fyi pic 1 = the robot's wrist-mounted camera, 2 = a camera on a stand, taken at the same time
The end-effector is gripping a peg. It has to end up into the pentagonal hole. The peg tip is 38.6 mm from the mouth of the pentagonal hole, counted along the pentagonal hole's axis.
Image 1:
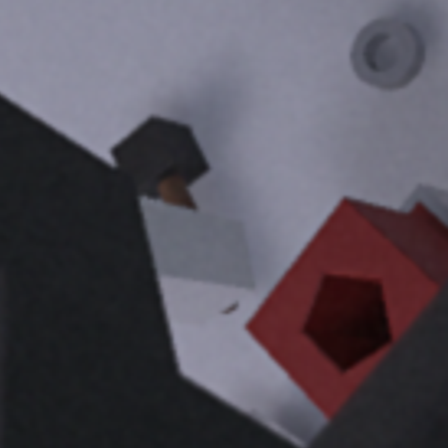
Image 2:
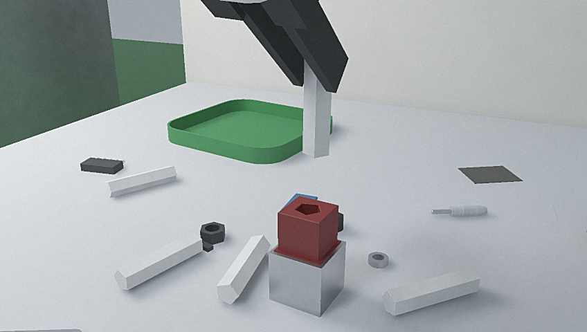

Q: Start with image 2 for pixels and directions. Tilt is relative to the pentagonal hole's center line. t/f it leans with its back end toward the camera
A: true
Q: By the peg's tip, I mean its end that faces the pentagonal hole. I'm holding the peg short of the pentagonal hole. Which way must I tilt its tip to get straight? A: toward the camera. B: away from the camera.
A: A
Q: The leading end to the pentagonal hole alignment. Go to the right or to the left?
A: Left
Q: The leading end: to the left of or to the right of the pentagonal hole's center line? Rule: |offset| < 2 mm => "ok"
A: Right
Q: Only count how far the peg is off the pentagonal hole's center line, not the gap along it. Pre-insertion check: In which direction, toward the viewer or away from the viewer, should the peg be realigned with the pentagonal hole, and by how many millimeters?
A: Toward the viewer, 2.7 mm
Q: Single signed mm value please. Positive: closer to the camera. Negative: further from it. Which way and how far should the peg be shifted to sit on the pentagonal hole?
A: 2.7
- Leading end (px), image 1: (208, 266)
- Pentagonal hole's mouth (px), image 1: (346, 318)
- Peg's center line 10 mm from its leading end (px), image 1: (174, 261)
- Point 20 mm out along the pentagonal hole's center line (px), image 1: (283, 309)
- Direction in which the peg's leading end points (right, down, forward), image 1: [0.60, 0.17, 0.78]
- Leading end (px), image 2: (316, 152)
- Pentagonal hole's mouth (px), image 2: (308, 208)
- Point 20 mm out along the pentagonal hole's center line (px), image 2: (309, 180)
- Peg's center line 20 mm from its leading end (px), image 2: (317, 123)
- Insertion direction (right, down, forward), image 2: [0.00, 0.93, 0.37]
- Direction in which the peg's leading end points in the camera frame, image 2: [0.00, 0.89, 0.46]
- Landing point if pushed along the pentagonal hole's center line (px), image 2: (315, 206)
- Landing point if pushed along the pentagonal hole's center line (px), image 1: (339, 289)
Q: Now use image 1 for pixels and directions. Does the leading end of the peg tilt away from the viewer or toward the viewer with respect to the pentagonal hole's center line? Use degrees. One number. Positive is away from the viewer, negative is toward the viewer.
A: 5.7
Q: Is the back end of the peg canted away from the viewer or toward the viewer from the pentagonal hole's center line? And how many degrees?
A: 5.7° toward
